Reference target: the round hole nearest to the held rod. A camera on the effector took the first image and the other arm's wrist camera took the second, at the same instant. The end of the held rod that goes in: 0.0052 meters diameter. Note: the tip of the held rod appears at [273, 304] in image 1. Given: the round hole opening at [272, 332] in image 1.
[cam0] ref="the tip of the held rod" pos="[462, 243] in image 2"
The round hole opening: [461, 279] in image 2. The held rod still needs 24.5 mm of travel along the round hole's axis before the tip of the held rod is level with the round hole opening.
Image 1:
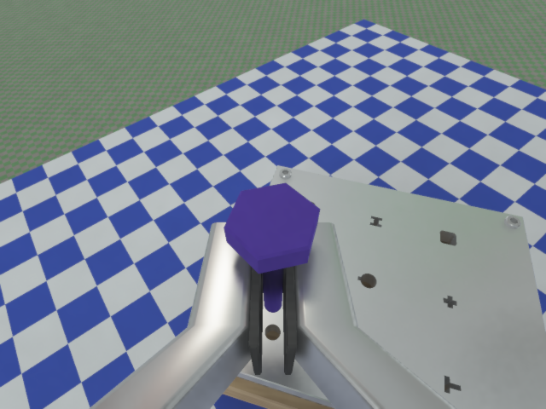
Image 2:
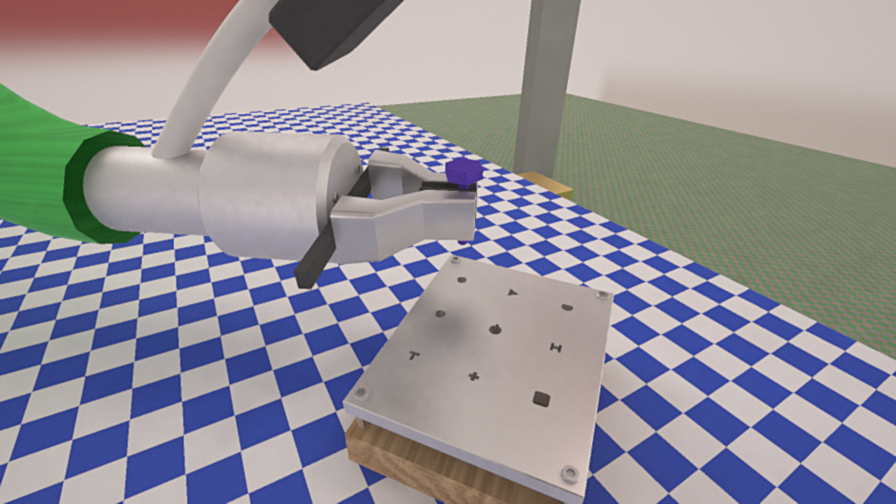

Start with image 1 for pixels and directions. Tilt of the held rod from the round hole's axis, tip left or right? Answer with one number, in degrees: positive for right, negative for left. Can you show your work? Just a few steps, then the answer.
Tip at [273, 304]
30 mm back along its center line: [273, 252]
If it were straight, that would be at [273, 252]
The difference has a component of 0.2 px left
At about 4.48 px/mm, that's 0.2 / 4.48 = 0.0 mm
Its rear end leans asin(0.0 / 30) = 0° that way
Answer: 0

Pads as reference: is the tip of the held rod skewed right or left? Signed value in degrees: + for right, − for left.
0

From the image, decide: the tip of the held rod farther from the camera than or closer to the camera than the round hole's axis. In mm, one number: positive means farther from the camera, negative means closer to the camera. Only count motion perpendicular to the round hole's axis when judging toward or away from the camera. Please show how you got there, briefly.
Image 1: tip at [273, 304], round hole at [272, 332]
Image 2: tip at [462, 243], round hole at [461, 279]
Let g be the gap along the axis, d the offset away from image 1's camera, and s the offset to the right in image 1
s ≈ 0.1 mm
In image 1 it looks 7.5 mm out along the axis: 0.3 g + 0.95 d = 7.5
In image 2 it looks 19.2 mm out along the axis: 0.78 g - 0.05 d - 0.62 s = 19.2
Solving: g = 24.7 mm, d = 0.1 mm
Answer: 0.1
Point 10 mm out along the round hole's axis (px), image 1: [272, 322]
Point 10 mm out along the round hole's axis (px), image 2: [461, 265]
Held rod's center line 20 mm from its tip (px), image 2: [463, 209]
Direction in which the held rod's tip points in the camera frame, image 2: [0.00, 0.83, 0.56]
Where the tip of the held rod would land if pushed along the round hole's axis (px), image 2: [461, 279]
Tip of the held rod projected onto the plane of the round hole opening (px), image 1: [272, 331]
